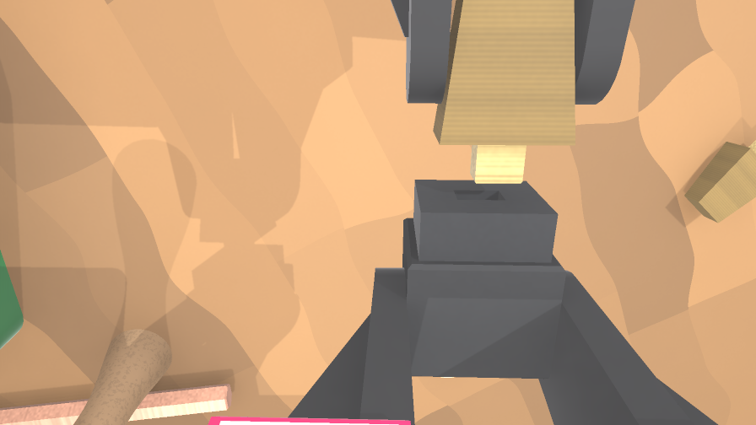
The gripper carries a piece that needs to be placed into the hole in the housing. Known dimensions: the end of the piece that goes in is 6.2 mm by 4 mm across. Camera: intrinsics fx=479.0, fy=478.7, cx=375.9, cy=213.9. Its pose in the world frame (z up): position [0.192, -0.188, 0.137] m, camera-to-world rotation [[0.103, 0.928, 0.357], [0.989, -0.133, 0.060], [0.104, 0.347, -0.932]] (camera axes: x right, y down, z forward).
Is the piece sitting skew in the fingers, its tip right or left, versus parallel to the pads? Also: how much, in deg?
0 degrees
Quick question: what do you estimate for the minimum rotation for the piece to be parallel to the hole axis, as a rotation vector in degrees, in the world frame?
[0, 0, 0]
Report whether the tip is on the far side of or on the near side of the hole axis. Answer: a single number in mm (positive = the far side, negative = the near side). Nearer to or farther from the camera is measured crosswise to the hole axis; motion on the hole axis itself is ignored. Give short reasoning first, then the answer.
Tip at (495, 179), hole at (478, 195)
Gap along the axis ≈ 2.6 mm
Pushed straight in, it lands at (493, 197)
Its miss has a component of 1.3 px to the near side
Scale that way ≈ 2.2 px/mm
Offset = 1.3 / 2.2 = 0.6 mm
So: -0.6
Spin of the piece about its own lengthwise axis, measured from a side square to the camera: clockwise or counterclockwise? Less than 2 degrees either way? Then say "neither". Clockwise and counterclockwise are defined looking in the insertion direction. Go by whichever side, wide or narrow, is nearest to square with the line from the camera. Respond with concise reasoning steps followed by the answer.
Across its tip, its midline runs from (472, 179) to (518, 179)
Square to the camera, that would run from (471, 177) to (519, 180)
So it's rolled about 13° counterclockwise
So: Counterclockwise
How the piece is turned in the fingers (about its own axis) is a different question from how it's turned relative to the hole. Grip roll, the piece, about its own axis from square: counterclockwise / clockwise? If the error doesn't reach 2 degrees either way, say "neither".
neither
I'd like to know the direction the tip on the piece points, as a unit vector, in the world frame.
[0.99, -0.10, 0.00]
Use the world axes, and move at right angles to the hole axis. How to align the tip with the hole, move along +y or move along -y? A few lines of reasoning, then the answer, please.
Move right ≈ -2.0 mm, along [0.10, 0.94, 0.33]
Move to the far side ≈ 0.6 mm, along [0.04, 0.33, -0.94]
y: -2.0 × 0.94 + 0.6 × 0.33 = -1.7 mm
So: -y
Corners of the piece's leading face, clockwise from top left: (469, 175), (514, 175), (522, 183), (474, 183)
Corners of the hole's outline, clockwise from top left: (453, 190), (498, 190), (505, 200), (457, 199)
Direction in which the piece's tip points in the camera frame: [0.00, 0.94, 0.35]
